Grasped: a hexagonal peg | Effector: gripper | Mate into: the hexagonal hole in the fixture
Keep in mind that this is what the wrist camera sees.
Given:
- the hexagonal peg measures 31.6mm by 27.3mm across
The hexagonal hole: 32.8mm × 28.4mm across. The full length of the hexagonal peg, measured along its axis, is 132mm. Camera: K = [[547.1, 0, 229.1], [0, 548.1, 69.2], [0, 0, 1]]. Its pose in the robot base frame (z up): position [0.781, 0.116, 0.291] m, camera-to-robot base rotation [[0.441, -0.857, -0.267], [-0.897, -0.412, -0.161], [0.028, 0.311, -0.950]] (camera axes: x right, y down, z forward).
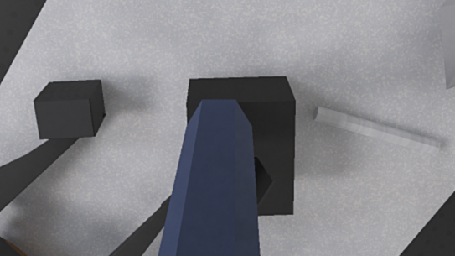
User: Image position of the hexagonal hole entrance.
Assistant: [241, 182]
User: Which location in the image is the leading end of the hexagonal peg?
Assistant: [219, 125]
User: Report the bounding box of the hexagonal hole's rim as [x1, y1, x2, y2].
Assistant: [212, 158, 271, 207]
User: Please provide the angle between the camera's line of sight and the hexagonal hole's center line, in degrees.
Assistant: 30
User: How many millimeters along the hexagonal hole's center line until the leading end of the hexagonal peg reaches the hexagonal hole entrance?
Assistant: 9.3 mm
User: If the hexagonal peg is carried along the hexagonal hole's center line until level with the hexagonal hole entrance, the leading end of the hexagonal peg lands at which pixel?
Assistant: [219, 117]
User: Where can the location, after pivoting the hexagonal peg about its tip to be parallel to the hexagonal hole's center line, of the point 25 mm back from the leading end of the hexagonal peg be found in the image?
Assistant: [219, 148]
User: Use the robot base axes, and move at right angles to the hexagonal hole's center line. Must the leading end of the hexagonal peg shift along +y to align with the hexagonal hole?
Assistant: no
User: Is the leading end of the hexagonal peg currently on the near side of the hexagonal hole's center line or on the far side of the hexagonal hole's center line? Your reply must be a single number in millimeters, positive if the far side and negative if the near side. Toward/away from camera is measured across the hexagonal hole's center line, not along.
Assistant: -37.6
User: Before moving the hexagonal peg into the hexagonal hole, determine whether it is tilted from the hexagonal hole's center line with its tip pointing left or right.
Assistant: right
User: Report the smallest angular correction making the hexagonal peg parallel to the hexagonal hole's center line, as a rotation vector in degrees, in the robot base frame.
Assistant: [2, 1, 0]
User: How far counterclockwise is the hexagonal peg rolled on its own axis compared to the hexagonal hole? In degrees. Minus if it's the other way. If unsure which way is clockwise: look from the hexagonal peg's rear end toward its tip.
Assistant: -1
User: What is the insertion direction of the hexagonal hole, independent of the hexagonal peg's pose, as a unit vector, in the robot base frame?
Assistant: [0.00, 0.00, -1.00]
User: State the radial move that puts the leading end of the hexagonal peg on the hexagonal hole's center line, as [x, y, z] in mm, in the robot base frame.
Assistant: [-28.1, -26.7, 0.0]
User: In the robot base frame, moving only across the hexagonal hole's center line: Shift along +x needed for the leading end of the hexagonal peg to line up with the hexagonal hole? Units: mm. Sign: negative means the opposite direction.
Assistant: -28.1
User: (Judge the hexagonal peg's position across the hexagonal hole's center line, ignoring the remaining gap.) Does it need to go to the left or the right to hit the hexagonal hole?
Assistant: right
